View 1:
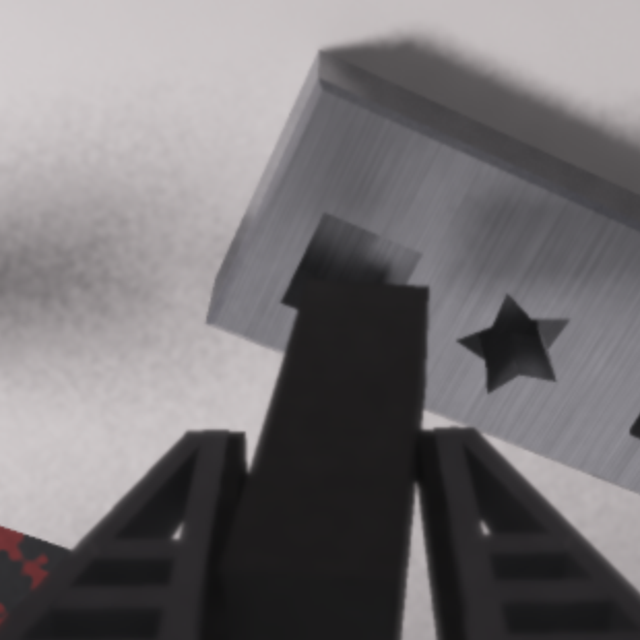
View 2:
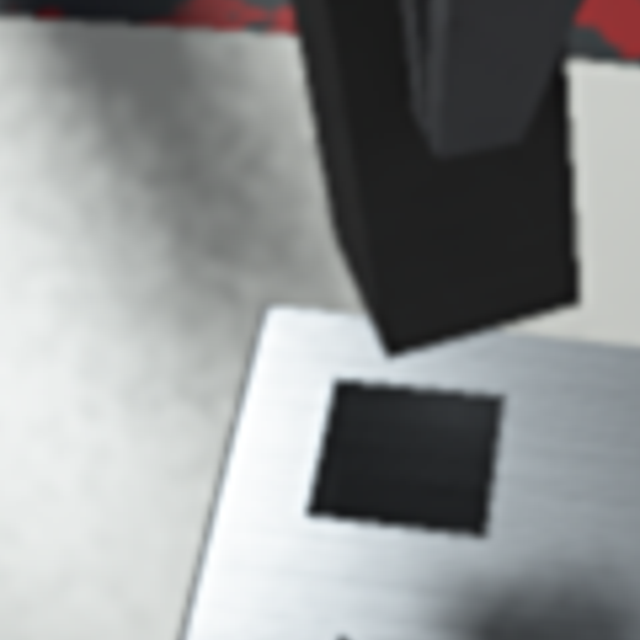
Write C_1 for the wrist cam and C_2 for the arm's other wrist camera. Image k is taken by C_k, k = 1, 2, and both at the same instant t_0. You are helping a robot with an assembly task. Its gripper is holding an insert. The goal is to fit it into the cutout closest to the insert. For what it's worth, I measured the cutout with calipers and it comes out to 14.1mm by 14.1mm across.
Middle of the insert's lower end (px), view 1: (367, 333)
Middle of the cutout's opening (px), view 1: (351, 278)
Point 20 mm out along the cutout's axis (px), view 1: (354, 350)
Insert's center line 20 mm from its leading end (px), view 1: (347, 440)
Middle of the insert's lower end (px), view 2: (454, 274)
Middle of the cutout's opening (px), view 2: (407, 454)
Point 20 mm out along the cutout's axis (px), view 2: (407, 280)
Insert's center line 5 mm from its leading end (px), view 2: (447, 217)
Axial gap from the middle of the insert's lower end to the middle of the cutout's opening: 21.3 mm
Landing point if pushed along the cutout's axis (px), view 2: (448, 460)
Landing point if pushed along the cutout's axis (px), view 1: (362, 258)

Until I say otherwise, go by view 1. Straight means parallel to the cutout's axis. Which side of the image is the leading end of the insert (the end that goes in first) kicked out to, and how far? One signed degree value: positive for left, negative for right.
-8°

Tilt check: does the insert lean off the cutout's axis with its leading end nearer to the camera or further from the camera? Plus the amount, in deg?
Nearer, 4 degrees

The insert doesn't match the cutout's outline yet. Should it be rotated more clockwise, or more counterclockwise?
It should be rotated more clockwise.

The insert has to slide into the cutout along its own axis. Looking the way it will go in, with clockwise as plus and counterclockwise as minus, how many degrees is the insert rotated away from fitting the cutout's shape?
-25°

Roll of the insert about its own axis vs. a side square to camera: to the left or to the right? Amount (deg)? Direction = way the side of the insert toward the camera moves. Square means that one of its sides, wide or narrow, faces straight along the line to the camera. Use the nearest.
Left, 9 degrees

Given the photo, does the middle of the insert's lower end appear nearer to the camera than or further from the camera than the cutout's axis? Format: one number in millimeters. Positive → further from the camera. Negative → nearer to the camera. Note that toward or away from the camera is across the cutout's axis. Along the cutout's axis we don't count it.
-2.8

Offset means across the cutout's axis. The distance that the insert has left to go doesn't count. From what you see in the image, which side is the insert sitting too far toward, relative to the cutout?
The right

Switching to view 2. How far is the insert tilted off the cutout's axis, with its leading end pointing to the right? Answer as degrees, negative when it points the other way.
+7
